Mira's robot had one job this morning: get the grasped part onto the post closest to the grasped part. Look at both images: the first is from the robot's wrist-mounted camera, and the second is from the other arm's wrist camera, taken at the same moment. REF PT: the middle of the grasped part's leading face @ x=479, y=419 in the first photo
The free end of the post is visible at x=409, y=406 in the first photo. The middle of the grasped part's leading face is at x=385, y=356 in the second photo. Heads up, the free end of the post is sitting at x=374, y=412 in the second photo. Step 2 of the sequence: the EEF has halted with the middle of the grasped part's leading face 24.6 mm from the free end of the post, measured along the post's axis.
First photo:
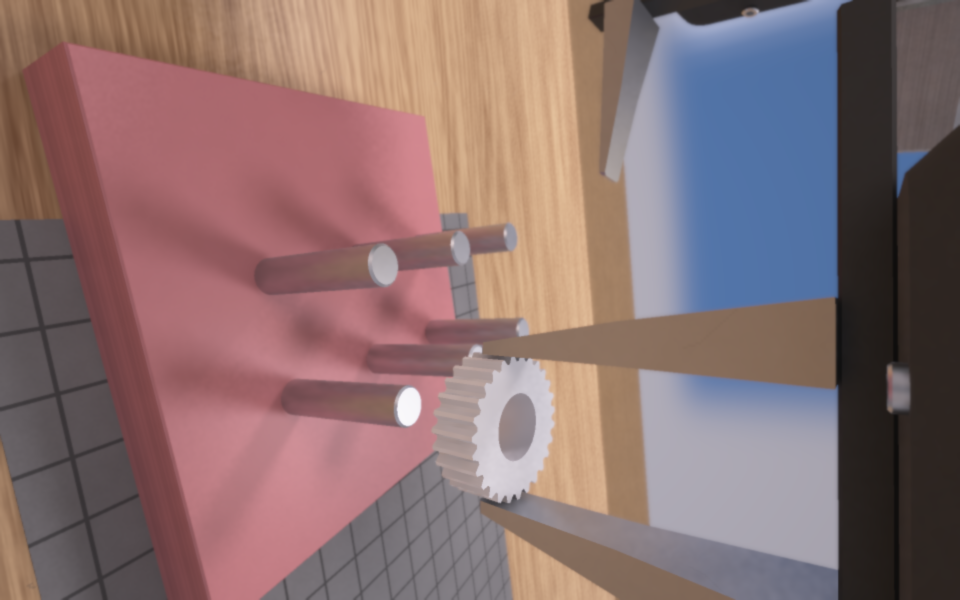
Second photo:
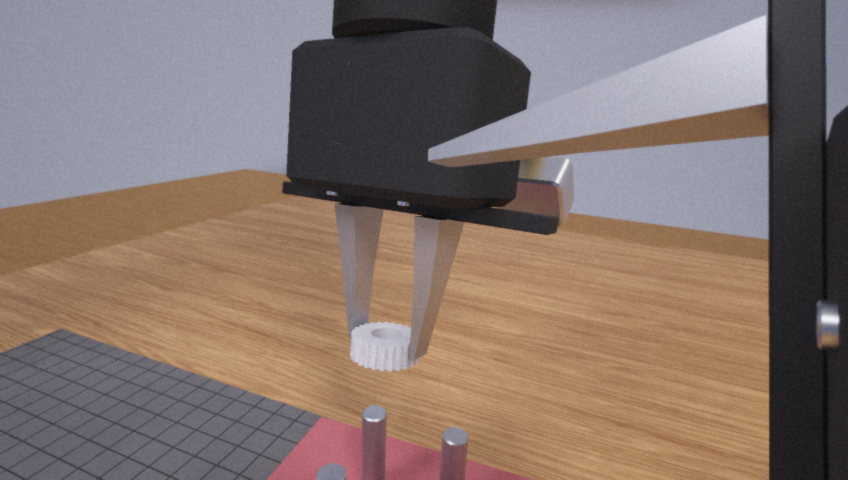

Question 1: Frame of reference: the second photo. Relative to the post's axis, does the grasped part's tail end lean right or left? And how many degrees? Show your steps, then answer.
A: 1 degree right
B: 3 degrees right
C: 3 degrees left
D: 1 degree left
Leading end at x=385, y=356
10 mm back along its center line: x=386, y=334
If it were straight, that would be at x=385, y=335
The difference has a component of 1.4 px right
At about 2.34 px/mm, that's 1.4 / 2.34 = 0.6 mm
Its tail end leans asin(0.6 / 10) = 3° that way, so its leading end points left
So: B
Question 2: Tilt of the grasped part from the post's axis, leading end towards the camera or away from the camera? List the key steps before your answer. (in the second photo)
If it were straight, the grasped part would be seen about 58° from end-on
It's seen about 67° from end-on
Its tail end leans 67 - 58 = 9° away from the camera, so its leading end points towards the camera
So: towards
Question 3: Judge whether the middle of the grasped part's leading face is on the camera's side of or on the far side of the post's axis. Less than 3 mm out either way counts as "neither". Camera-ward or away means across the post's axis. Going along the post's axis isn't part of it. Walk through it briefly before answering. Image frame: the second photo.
The second photo: leading end at x=385, y=356, post at x=374, y=412
The first photo: leading end at x=479, y=419, post at x=409, y=406
Let g be the gap along the axis, d the offset away from the second photo's camera, and s the offset to the right in the second photo
s ≈ 4.1 mm
In the second photo it looks 22.7 mm out along the axis: 0.79 g + 0.61 d - 0.01 s = 22.7
In the first photo it looks 15.5 mm out along the axis: 0.79 g - 0.39 d - 0.47 s = 15.5
Solving: g = 24.7 mm, d = 5.3 mm
So: far side
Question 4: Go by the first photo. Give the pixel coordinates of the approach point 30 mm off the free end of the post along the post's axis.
x=514, y=415
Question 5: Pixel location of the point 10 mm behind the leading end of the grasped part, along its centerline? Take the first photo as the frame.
x=517, y=426
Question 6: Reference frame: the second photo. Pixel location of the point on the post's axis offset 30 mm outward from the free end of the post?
x=375, y=351
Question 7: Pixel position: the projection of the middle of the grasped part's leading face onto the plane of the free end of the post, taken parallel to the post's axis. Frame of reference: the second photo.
x=383, y=404
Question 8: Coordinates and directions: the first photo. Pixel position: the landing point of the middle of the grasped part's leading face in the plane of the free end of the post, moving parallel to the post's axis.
x=392, y=411
